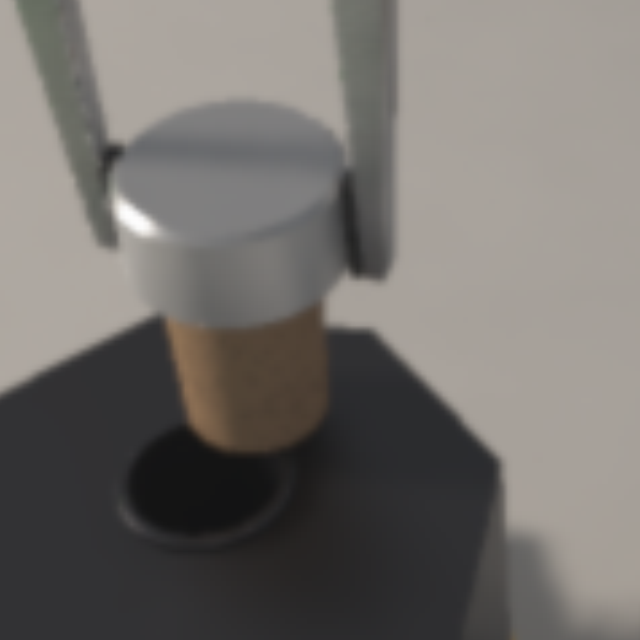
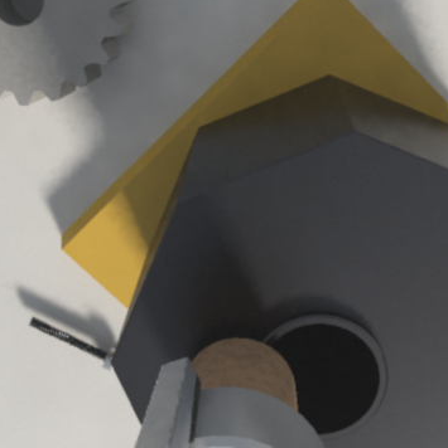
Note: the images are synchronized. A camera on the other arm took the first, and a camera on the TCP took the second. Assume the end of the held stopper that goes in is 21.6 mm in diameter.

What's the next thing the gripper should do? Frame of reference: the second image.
Move the held stopper 14.3 mm right. Then slide it straight in.

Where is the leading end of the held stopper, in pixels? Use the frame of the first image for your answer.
[258, 401]

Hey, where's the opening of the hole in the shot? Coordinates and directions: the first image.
[204, 476]

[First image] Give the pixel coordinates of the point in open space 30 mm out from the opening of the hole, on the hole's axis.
[170, 320]

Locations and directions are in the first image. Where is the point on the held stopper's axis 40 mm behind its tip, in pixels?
[229, 180]

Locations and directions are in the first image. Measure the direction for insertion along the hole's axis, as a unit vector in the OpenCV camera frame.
[0.08, 0.52, 0.85]

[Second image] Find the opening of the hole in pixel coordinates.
[318, 379]

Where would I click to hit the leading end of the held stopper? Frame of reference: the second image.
[239, 389]

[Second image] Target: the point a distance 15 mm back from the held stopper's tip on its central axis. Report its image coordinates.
[234, 433]

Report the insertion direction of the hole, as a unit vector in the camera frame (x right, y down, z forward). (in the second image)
[0.00, -0.24, 0.97]

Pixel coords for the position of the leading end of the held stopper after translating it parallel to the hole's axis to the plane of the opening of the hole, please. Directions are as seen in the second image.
[239, 385]

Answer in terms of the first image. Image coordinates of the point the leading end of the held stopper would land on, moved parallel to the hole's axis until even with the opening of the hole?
[259, 408]

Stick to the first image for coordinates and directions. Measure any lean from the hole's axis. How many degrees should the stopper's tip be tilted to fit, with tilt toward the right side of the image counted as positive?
2°

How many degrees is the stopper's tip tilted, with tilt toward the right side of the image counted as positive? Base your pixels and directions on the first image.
-2°
